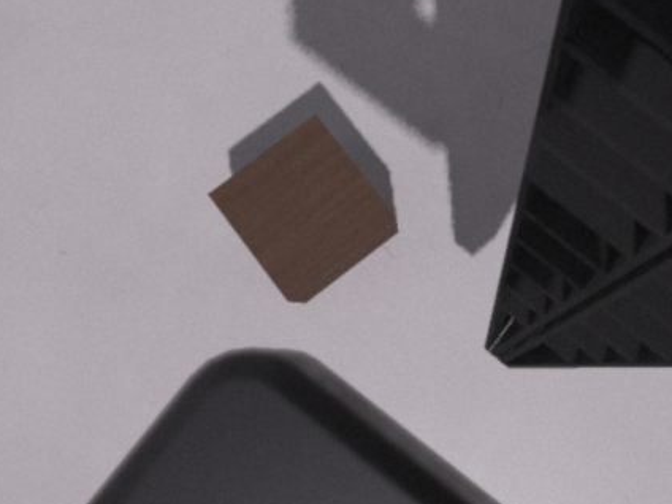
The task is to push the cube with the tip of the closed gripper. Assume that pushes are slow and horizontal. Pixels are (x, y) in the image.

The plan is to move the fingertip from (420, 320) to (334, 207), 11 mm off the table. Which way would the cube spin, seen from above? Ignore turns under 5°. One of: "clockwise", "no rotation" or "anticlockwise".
anticlockwise

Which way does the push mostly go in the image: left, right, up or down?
up
